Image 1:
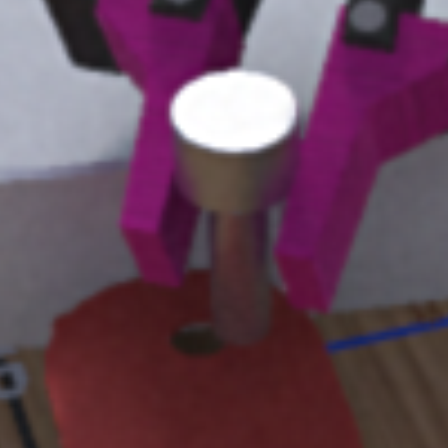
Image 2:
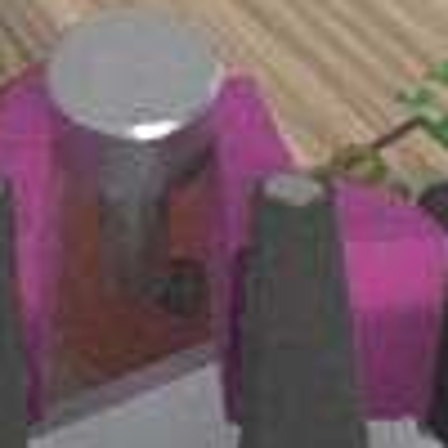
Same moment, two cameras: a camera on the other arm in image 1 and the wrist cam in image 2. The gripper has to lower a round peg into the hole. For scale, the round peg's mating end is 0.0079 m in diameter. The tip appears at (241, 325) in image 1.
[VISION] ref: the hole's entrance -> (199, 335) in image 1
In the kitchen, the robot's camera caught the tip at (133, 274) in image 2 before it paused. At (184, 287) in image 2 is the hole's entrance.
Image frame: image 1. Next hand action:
Shift the round peg 6 mm left and 2 mm to the far side. Then slide it straight in.
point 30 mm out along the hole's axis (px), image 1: (191, 162)
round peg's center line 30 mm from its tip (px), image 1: (236, 149)
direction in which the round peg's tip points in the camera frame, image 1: [-0.03, 0.76, 0.65]
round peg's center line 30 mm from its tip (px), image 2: (133, 108)
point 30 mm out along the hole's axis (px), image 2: (195, 128)
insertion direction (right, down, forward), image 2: [0.00, 0.74, 0.67]
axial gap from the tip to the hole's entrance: 3 mm
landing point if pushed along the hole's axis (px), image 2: (133, 288)
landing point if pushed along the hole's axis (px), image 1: (242, 342)
